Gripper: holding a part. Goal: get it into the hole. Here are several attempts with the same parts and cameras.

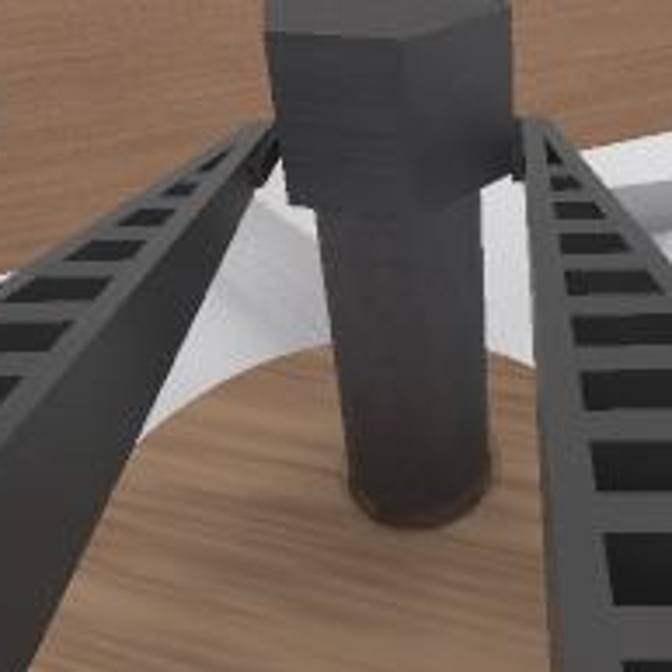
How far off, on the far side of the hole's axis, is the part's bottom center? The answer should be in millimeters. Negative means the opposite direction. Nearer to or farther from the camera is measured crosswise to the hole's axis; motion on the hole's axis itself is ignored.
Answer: 0.0
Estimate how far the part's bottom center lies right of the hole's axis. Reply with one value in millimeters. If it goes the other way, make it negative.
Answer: 0.0
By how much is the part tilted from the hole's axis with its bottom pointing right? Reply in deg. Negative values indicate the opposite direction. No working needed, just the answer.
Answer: 0

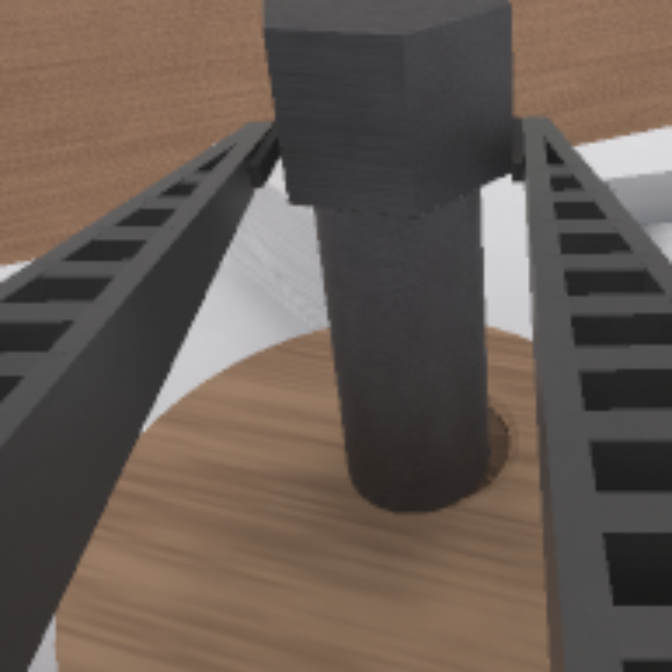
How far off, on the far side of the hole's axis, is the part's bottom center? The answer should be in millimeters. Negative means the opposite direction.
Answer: -3.7
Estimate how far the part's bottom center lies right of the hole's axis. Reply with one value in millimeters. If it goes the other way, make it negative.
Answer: -4.1
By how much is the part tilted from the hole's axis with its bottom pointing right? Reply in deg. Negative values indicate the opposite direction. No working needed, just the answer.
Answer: 0

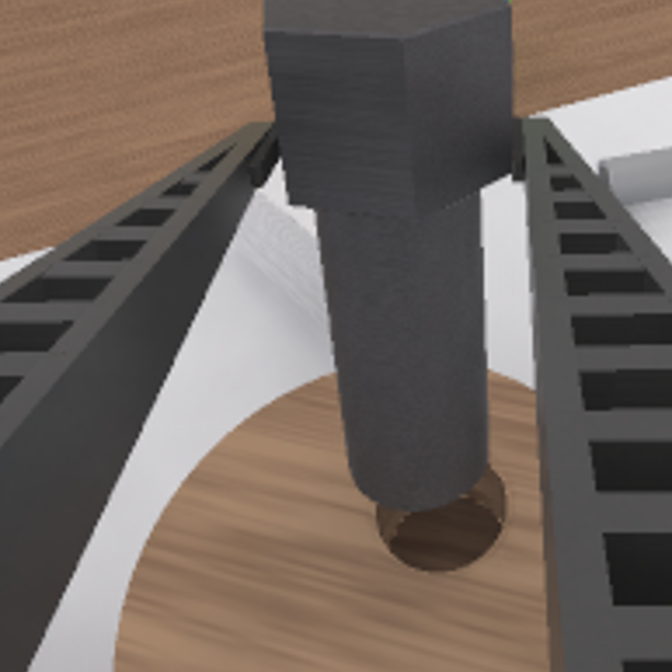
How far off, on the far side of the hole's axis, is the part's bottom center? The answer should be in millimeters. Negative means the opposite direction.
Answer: -4.1
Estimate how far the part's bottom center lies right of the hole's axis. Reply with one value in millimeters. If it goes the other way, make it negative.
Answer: -3.1
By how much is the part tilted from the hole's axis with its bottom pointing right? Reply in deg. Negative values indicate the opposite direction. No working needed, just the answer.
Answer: -3

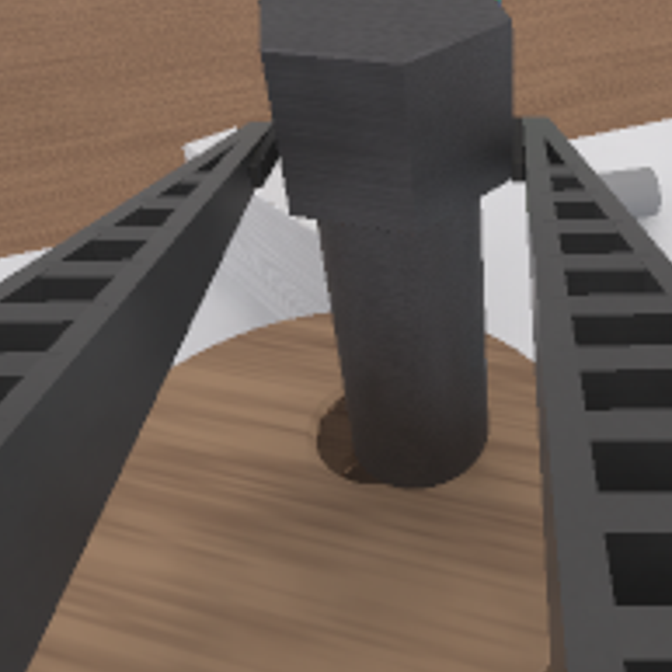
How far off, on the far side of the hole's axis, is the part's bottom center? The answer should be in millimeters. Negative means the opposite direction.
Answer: -5.8
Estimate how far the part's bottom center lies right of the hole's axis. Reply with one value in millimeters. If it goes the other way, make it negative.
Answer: 7.7
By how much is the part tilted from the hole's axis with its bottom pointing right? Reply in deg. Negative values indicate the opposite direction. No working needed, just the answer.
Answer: 1

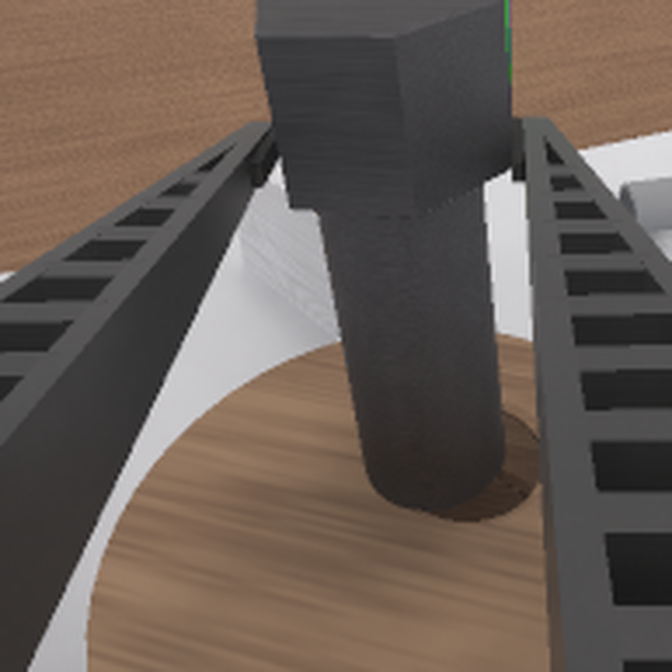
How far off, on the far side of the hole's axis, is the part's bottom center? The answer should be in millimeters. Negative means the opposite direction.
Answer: 1.0
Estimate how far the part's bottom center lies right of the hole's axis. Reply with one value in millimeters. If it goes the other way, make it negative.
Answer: -7.1
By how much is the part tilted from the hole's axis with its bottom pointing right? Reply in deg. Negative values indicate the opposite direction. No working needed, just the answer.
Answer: 3

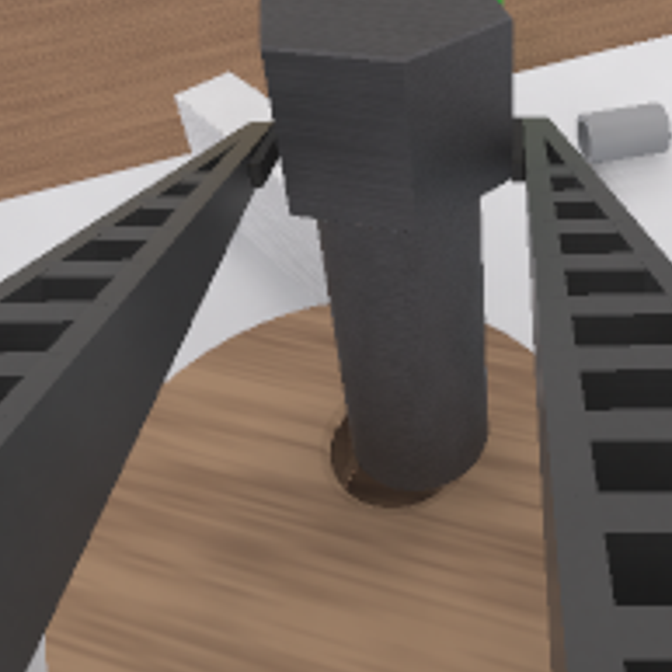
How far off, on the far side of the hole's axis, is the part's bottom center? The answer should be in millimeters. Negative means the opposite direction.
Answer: -3.8
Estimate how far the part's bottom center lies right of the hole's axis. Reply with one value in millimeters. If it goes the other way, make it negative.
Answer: 5.1
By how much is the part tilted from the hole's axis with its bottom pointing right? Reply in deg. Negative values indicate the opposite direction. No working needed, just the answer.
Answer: -2

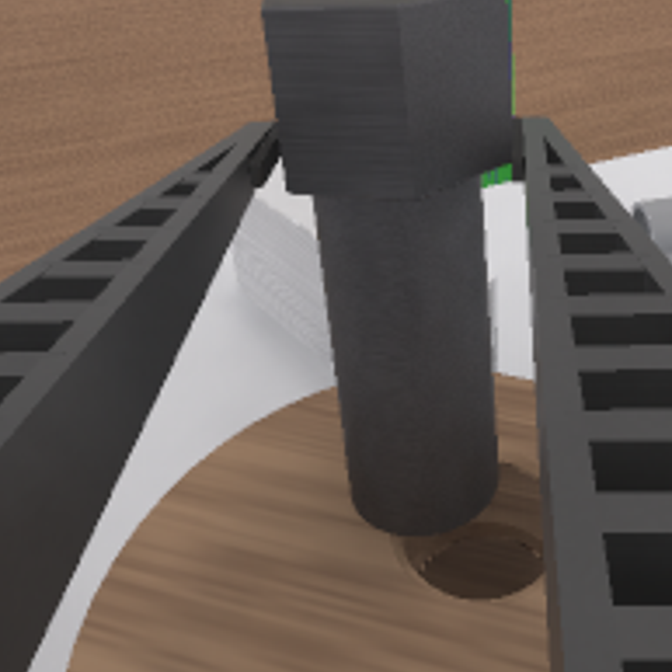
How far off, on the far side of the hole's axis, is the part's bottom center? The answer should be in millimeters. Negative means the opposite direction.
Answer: 9.2
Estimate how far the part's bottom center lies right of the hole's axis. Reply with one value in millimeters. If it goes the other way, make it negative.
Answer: -10.5
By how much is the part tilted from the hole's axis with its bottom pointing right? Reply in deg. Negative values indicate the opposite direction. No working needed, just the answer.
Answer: 1

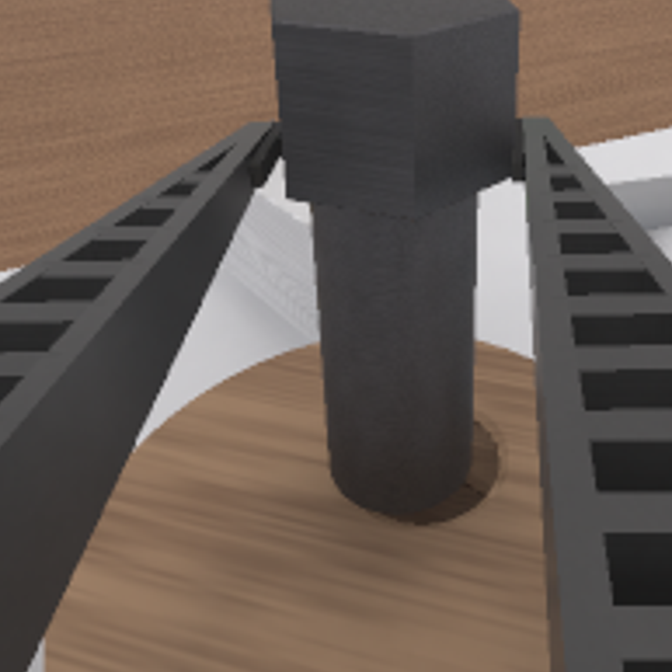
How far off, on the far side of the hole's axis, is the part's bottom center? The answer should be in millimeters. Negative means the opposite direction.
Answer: -1.9
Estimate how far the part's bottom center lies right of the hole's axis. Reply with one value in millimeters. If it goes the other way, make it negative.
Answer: -5.4
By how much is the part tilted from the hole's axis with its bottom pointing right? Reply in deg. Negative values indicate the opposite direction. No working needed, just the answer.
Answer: -3
